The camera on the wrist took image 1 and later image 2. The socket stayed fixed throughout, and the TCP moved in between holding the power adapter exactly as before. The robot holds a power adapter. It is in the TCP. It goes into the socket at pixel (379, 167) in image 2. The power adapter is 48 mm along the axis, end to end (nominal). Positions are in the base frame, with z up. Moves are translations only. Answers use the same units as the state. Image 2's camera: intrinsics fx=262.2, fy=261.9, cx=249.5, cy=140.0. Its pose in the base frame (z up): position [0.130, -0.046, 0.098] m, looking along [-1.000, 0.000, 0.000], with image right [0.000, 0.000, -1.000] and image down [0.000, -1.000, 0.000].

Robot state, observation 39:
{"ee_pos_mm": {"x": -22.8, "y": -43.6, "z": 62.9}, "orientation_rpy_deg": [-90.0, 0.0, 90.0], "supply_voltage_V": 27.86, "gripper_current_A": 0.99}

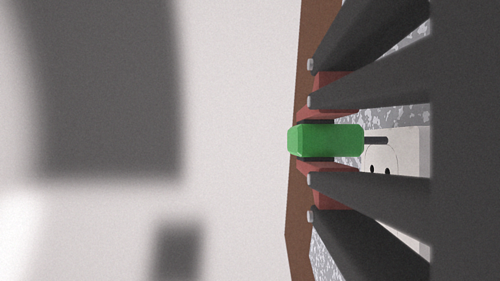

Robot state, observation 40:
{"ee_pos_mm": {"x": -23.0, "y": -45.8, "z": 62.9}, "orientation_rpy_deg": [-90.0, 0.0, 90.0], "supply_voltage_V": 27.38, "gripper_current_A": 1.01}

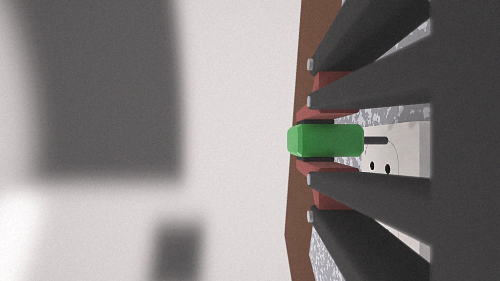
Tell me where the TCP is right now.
{"x": -23.0, "y": -45.8, "z": 62.9}
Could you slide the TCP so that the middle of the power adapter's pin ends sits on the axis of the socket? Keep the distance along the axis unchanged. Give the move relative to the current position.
{"x": -12.3, "y": -16.3, "z": 0.0}
